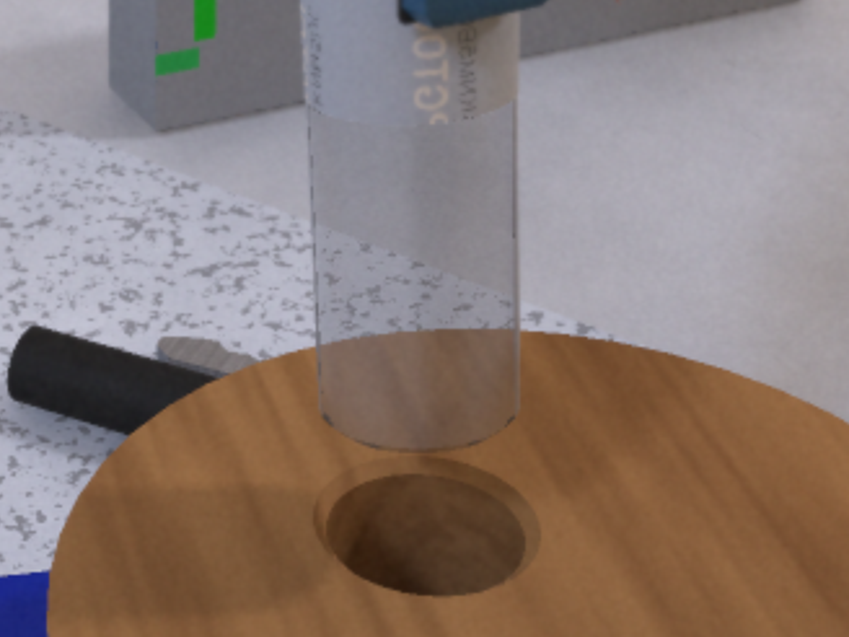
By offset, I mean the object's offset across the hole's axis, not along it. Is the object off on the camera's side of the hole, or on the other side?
the camera's side
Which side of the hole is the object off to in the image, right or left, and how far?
Left, 1.7 mm
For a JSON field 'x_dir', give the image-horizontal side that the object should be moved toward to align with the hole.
right
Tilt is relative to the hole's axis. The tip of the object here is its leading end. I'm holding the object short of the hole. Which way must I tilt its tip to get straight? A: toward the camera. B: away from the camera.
B
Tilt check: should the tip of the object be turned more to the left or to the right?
left
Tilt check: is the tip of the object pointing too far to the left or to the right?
right
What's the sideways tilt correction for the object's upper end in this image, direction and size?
Right, 5.9°
